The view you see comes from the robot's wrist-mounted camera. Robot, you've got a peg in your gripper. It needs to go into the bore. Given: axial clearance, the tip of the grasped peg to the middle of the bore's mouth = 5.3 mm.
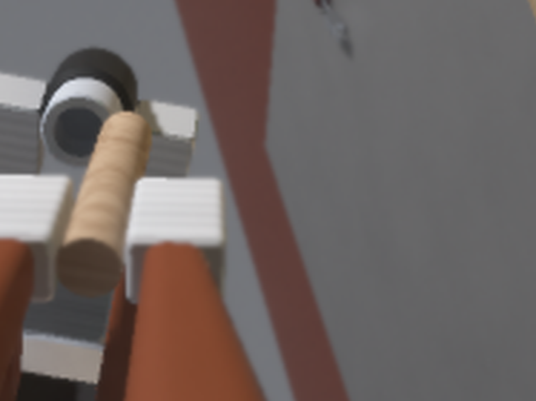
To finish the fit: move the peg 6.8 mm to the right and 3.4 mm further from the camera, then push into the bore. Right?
Not yet. That move goes the wrong way. Tilt the peg's rear end 4° nearer to the camera, pivoting on its leading end. Shift the peg 6.8 mm to the left and 3.4 mm further from the camera. Then guide it straight in.
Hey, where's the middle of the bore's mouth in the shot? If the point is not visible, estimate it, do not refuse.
(79, 132)
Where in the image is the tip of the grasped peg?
(126, 136)
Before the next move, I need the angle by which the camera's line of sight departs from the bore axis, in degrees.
19°
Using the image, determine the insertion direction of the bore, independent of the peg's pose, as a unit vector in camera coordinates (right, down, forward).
[0.03, -0.39, 0.92]
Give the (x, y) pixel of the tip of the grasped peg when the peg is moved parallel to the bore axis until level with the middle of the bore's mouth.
(129, 124)
